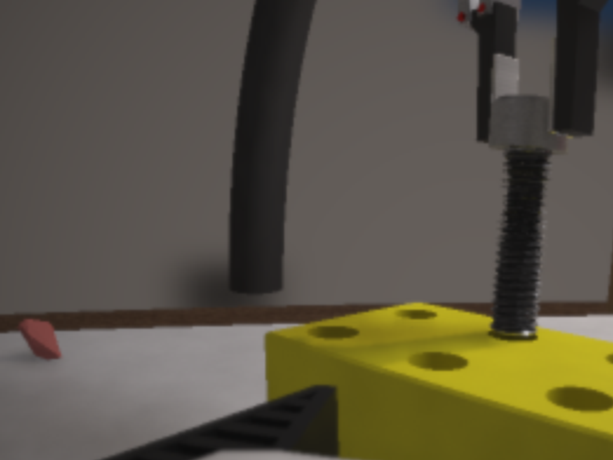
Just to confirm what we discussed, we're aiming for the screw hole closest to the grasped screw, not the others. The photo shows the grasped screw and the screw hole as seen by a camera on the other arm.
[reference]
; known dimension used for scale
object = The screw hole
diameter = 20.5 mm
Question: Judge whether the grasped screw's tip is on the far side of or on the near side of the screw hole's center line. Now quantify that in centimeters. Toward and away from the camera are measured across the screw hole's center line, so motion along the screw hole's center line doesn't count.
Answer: Can't tell exactly from this view: somewhere between 0.90 cm to the near side and 0.80 cm to the far side. I'd look again from closer, or from another side.
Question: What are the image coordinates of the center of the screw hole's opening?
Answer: (512, 335)
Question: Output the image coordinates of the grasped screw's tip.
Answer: (513, 330)
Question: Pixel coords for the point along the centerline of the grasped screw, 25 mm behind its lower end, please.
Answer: (518, 269)
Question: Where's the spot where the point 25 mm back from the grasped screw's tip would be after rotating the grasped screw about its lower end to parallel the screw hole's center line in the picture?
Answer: (518, 269)
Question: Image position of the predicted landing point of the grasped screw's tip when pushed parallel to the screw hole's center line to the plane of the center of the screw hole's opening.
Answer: (513, 335)
